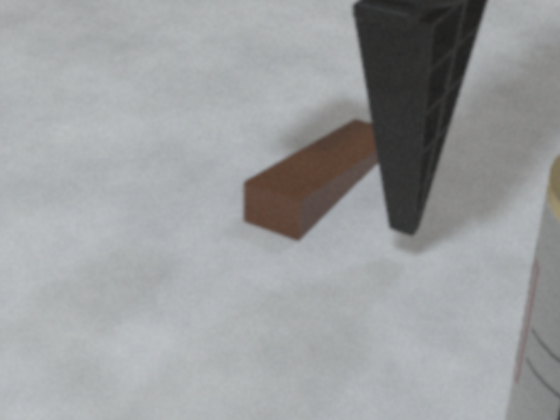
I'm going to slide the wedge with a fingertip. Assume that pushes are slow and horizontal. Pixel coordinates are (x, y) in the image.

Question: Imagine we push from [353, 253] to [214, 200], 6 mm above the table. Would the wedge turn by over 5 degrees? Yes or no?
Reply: Yes
